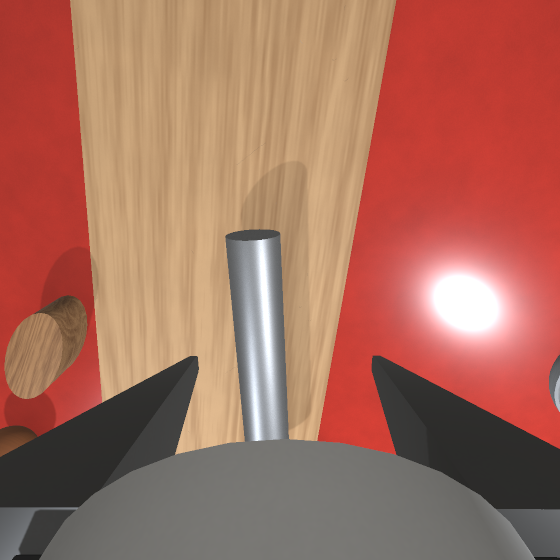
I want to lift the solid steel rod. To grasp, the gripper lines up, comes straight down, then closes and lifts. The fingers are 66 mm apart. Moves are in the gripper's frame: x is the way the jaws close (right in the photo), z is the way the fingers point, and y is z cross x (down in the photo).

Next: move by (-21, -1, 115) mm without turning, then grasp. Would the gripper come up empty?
Yes.

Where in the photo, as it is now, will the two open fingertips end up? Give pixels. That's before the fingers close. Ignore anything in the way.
(207, 269) and (301, 268)

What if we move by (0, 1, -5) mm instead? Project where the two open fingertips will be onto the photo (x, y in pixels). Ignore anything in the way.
(195, 373) and (374, 372)

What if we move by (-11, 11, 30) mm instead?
(193, 347) and (332, 346)

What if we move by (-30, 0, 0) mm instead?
(120, 362) and (293, 362)

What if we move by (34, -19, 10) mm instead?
(285, 304) and (456, 304)
